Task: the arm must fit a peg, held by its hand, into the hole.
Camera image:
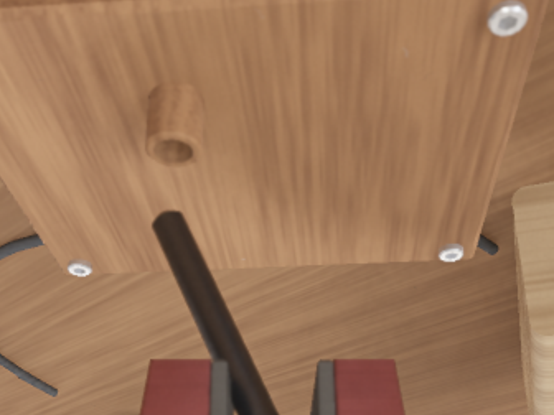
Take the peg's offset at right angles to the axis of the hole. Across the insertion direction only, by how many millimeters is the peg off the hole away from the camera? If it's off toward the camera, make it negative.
+1.6 mm
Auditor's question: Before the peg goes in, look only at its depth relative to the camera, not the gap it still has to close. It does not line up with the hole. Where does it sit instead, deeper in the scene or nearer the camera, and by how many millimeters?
Deeper in the scene, 1.6 mm
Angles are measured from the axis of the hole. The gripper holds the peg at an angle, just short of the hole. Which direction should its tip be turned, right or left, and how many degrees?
Right, 24 degrees
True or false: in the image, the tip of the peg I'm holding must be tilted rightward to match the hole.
True
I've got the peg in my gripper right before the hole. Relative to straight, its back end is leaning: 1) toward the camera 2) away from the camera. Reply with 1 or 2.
1
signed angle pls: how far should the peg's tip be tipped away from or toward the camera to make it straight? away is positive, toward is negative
-5°
